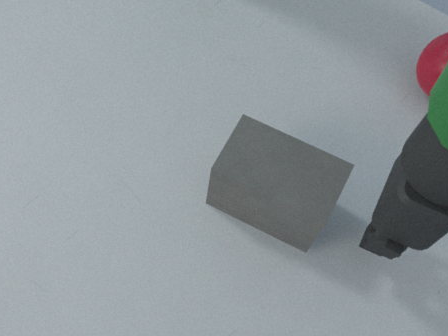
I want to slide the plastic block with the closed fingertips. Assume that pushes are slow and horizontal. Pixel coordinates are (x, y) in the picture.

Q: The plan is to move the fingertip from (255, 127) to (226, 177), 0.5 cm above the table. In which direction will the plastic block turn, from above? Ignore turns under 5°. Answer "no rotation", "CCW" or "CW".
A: CCW
